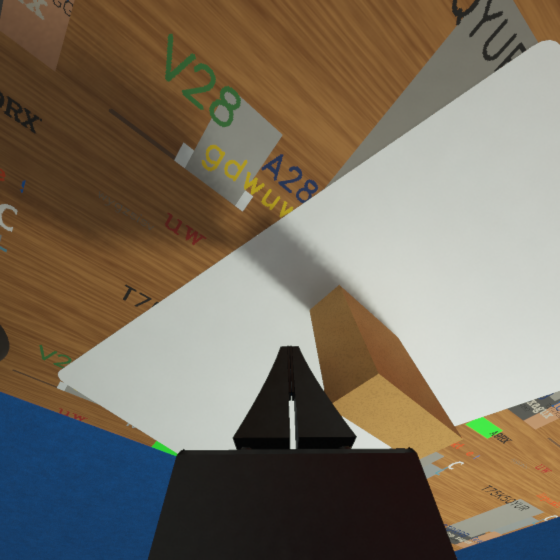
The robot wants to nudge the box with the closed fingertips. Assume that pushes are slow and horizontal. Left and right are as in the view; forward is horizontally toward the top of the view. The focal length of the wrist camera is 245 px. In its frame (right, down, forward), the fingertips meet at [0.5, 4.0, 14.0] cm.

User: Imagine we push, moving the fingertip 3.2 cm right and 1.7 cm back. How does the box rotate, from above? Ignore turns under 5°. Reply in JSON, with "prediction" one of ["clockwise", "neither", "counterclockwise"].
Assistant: {"prediction": "neither"}
